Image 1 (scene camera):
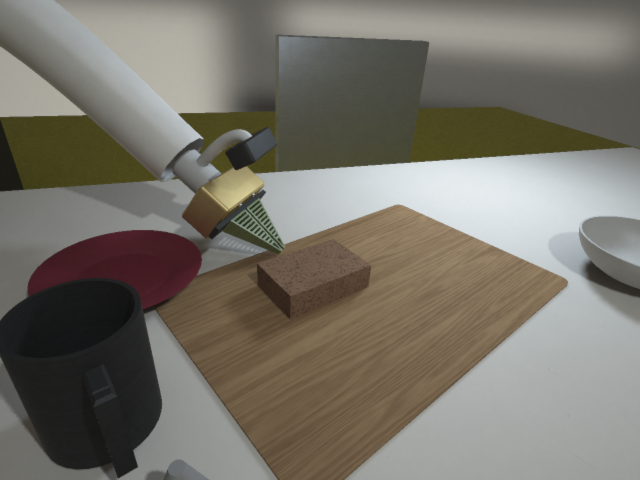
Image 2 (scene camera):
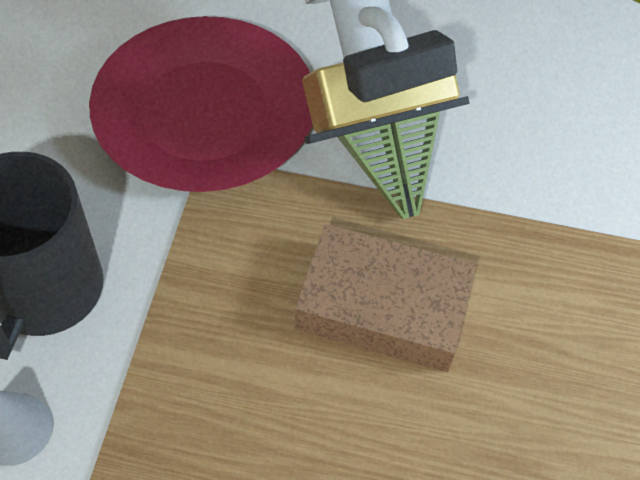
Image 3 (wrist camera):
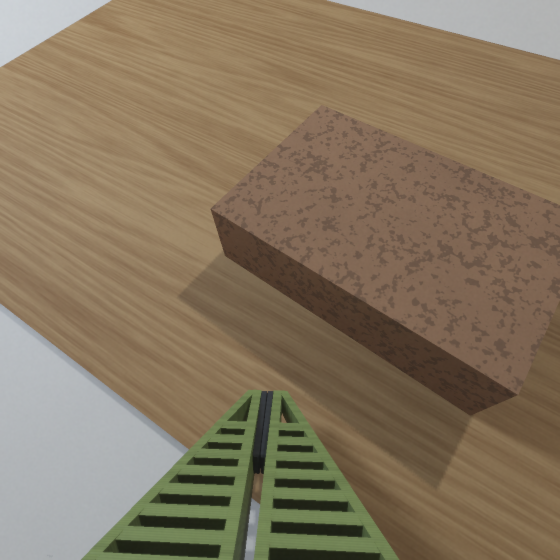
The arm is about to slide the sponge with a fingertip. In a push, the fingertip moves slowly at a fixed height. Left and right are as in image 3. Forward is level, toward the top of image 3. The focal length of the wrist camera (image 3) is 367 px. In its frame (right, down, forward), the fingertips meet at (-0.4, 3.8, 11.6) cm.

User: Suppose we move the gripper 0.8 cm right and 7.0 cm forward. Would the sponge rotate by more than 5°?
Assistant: Yes.
